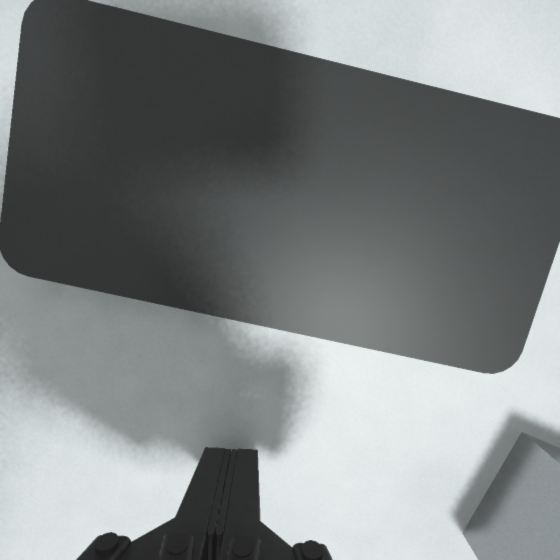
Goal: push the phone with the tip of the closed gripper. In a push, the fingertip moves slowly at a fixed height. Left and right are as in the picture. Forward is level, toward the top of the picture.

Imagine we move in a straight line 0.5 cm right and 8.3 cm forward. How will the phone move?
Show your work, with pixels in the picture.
The push goes from [230, 466] to [240, 206].
In the picture, it goes mostly up.
The center of mass is at [290, 200].
The push's line passes left of the center of mass.
Pushing up, left of the center of mass, turns it clockwise.
Answer: It slides, and turns clockwise by about 10° (seen from above).
